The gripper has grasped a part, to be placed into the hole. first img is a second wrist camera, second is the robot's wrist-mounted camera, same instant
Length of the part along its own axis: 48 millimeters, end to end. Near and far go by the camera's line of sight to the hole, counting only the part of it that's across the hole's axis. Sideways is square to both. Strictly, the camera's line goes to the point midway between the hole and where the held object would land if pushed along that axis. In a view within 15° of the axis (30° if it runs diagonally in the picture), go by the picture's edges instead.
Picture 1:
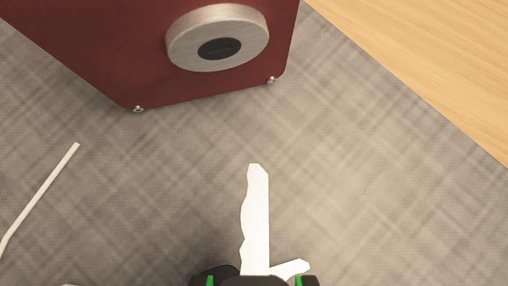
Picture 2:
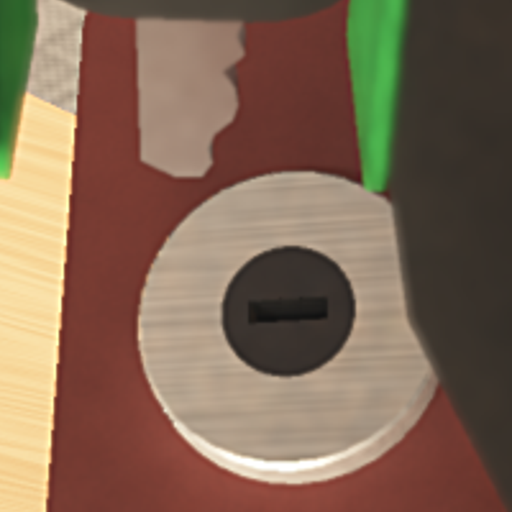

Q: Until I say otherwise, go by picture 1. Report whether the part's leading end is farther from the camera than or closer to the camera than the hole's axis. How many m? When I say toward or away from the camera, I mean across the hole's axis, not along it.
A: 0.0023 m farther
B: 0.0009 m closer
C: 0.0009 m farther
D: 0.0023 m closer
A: D

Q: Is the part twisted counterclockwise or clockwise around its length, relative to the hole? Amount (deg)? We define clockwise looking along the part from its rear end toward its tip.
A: Clockwise, 0.8°

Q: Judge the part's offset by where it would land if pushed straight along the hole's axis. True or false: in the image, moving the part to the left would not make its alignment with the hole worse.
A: True

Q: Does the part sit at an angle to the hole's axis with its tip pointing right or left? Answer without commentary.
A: Right

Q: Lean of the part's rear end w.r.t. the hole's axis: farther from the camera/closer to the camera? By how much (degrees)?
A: Closer, 5.0°

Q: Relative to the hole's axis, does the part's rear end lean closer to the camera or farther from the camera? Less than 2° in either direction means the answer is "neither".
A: Closer
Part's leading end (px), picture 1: (254, 164)
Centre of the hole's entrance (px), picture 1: (219, 49)
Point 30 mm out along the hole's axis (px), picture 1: (241, 146)
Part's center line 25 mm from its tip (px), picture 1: (254, 262)
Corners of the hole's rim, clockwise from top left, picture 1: (206, 50), (232, 44), (232, 48), (207, 53)
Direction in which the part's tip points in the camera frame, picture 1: [0.00, -0.96, 0.27]
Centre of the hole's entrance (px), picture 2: (288, 309)
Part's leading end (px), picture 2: (188, 164)
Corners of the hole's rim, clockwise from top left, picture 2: (249, 300), (327, 296), (327, 319), (248, 323)
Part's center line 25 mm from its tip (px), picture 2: (193, 20)
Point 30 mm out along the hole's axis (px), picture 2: (231, 171)
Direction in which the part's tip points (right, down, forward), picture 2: [-0.02, 0.54, 0.84]
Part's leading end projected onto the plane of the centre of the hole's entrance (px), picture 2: (265, 334)
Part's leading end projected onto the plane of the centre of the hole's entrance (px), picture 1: (226, 44)

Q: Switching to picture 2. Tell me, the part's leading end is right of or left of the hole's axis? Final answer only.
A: Left

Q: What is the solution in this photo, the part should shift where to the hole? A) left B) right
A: B

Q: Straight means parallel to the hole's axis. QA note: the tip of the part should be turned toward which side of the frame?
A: Right
